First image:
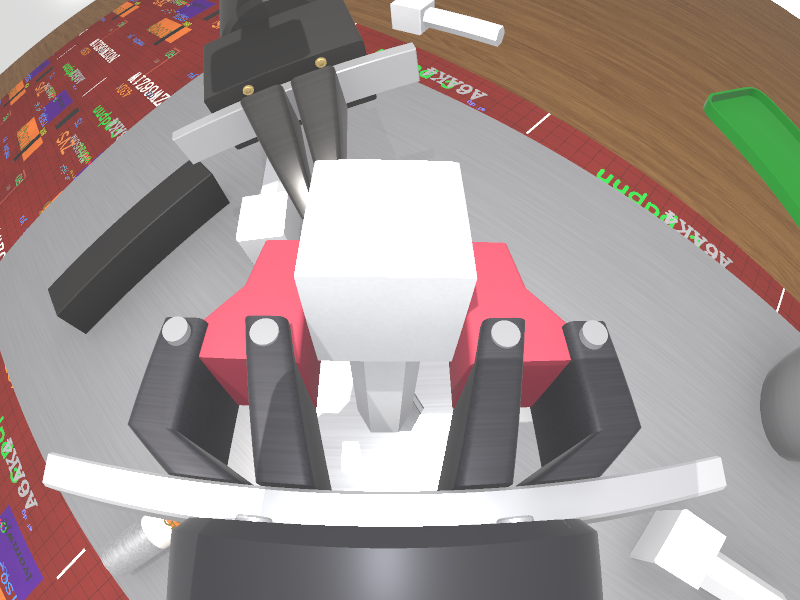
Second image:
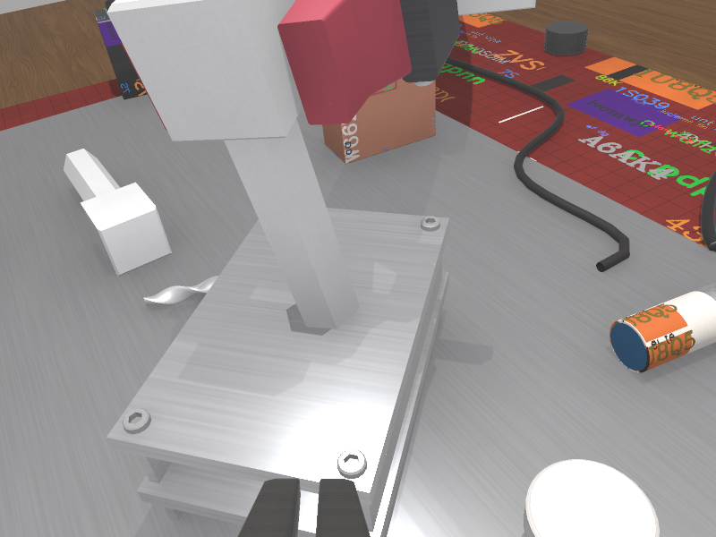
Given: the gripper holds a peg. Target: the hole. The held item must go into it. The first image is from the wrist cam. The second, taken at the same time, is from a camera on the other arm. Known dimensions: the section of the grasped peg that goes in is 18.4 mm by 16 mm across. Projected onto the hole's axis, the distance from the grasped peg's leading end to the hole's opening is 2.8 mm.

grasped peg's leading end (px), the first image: (384, 410)
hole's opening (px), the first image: (397, 408)
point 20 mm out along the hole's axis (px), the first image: (392, 396)
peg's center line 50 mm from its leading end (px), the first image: (384, 342)
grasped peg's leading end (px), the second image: (329, 305)
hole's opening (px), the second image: (316, 313)
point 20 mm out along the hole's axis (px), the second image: (306, 259)
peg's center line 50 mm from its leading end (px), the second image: (275, 165)
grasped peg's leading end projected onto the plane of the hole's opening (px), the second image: (330, 313)
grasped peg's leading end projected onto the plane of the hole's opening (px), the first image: (385, 411)
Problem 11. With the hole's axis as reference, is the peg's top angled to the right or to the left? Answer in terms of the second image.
left
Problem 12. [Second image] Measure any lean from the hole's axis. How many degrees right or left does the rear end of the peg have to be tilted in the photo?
8° right.
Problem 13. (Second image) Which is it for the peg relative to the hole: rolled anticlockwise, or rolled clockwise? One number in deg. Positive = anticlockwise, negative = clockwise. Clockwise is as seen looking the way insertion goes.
0
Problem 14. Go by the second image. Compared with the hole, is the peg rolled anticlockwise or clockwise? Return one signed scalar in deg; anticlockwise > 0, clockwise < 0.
0
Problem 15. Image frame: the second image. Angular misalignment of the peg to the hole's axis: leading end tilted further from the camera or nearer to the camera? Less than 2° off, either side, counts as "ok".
further
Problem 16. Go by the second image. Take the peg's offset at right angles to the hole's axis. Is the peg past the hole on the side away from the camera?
No
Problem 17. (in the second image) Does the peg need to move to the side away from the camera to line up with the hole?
Yes
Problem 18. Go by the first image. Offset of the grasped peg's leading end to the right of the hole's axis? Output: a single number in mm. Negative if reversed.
-4
